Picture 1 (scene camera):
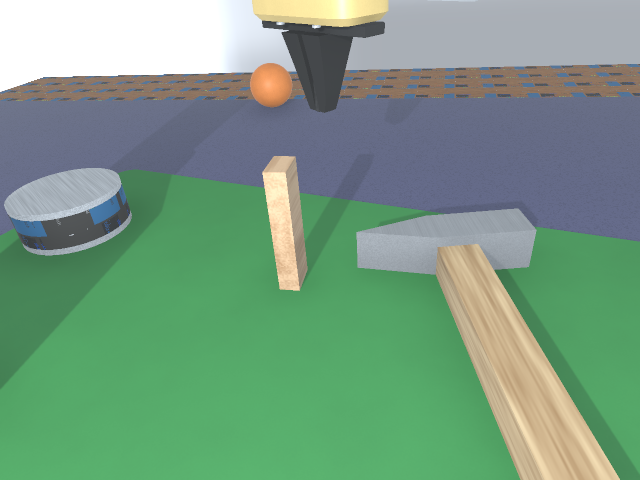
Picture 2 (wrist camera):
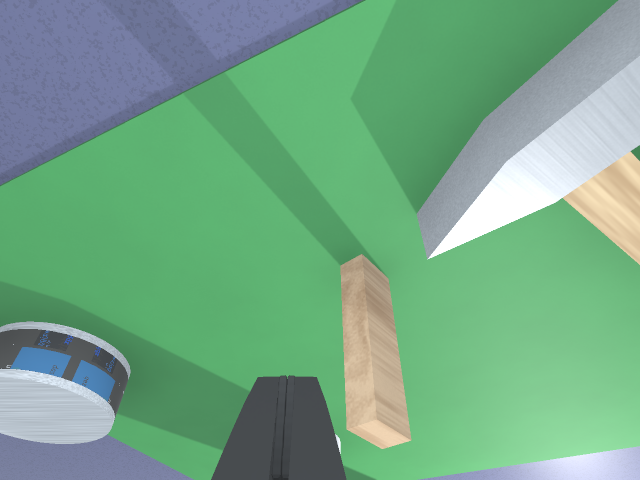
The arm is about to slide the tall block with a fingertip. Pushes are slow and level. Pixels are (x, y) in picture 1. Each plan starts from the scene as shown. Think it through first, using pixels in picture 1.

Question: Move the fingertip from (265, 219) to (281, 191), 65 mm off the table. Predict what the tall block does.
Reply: Center of mass: (287, 225)
The push is 65 mm up, and the edge of the base is 12 mm past the center of mass.
Tipping takes table friction over about 0.2, and most tables have more.
Answer: It starts to tip over.

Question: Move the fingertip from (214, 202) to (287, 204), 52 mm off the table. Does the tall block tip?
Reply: Center of mass: (287, 225)
The push is 52 mm up, and the edge of the base is 8 mm past the center of mass.
Tipping takes table friction over about 0.2, and most tables have more.
Answer: Yes.
